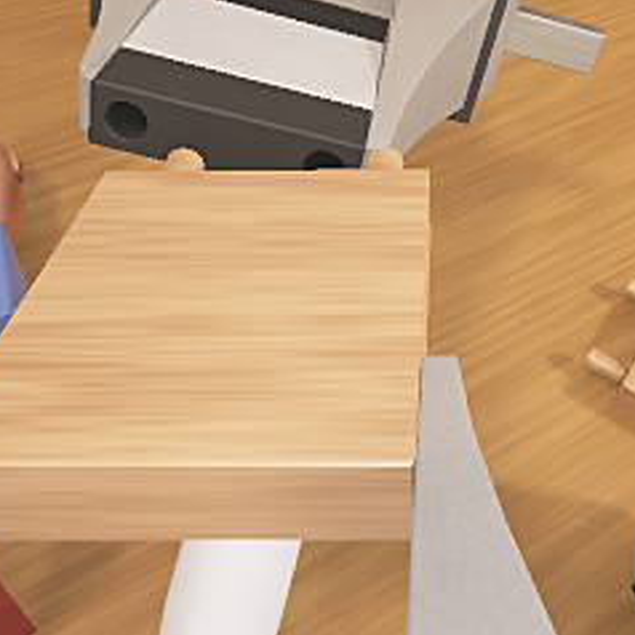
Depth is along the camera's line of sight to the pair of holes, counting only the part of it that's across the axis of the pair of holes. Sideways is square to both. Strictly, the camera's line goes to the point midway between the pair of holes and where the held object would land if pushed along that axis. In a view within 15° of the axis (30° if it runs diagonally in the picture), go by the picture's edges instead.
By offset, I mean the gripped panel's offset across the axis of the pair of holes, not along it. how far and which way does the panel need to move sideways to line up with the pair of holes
8.5 mm left
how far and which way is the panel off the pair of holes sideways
8.5 mm right
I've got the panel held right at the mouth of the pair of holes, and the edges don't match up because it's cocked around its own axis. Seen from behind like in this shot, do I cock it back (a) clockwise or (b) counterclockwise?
a
